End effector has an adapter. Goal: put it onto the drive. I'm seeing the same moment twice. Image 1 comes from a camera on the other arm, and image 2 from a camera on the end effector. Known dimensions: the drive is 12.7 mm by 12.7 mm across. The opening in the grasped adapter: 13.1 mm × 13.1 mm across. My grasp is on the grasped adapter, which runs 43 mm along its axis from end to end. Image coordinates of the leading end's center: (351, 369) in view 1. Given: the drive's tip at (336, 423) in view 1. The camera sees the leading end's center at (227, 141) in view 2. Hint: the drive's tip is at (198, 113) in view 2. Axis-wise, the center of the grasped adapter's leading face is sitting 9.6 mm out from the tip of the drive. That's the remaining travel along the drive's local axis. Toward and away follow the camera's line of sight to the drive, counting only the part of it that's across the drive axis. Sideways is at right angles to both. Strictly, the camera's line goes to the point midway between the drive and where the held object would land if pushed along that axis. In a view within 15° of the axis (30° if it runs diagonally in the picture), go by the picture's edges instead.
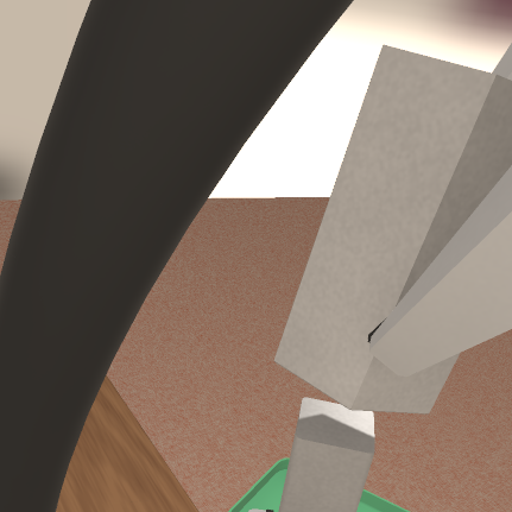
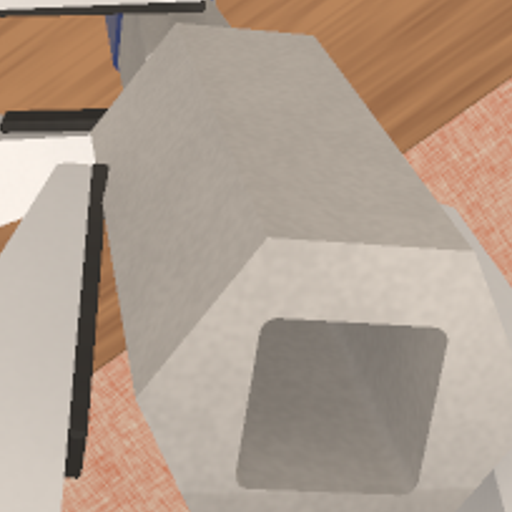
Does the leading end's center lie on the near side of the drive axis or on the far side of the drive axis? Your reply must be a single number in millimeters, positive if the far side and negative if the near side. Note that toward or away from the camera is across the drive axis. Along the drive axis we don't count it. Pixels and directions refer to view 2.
1.3
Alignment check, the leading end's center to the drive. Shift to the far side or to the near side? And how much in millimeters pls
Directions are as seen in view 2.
Near side, 1.3 mm
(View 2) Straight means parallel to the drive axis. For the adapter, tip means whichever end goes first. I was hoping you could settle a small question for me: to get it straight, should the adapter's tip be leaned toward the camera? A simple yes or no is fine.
No
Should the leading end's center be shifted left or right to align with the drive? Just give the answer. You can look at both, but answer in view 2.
Left
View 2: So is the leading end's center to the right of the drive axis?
Yes
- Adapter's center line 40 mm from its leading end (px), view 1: (460, 107)
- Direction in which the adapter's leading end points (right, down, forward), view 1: [-0.28, 0.85, 0.45]
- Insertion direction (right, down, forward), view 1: [-0.13, 0.85, 0.50]
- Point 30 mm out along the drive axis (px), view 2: (235, 202)
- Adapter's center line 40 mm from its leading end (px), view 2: (328, 378)
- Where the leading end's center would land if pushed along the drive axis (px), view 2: (215, 117)
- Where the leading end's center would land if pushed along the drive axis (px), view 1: (338, 417)
